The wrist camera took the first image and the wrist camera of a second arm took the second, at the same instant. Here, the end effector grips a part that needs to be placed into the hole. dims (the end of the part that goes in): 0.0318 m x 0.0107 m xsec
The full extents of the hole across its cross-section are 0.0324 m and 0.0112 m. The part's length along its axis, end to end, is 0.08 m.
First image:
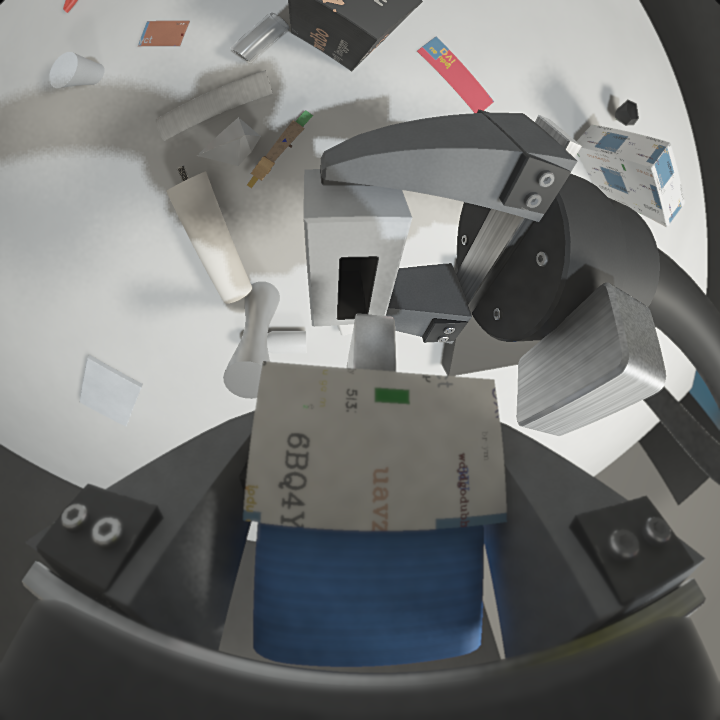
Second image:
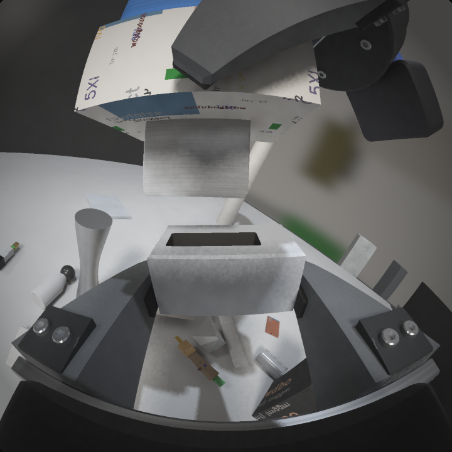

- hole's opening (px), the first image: x=355, y=291
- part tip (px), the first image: x=367, y=343
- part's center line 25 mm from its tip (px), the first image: x=365, y=422
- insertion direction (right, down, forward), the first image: [-0.11, -0.90, 0.42]
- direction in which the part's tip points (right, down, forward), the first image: [0.03, -0.88, 0.47]
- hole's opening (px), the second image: x=213, y=238
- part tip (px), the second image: x=195, y=195
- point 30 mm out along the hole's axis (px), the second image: x=212, y=151
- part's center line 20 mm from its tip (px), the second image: x=197, y=133
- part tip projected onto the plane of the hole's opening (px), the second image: x=197, y=241
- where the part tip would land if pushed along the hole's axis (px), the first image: x=361, y=301

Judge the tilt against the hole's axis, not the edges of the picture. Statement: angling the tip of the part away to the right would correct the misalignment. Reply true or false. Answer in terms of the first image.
false

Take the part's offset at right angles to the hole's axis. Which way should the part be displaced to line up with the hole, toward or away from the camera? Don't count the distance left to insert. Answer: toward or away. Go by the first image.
toward

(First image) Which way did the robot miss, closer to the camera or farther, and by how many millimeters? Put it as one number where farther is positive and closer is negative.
+5.6 mm

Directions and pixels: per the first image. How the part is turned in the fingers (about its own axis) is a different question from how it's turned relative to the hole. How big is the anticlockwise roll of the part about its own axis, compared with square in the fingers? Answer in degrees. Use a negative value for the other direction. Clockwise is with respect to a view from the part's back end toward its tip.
-8

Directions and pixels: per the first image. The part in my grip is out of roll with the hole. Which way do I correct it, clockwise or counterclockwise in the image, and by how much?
Counterclockwise, by 2°.

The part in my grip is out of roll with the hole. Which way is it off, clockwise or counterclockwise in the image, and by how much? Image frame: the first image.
Clockwise, by 2°.

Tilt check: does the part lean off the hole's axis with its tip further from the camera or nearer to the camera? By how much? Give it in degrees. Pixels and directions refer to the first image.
4° further

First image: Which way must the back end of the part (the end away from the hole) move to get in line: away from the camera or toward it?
Away from the camera
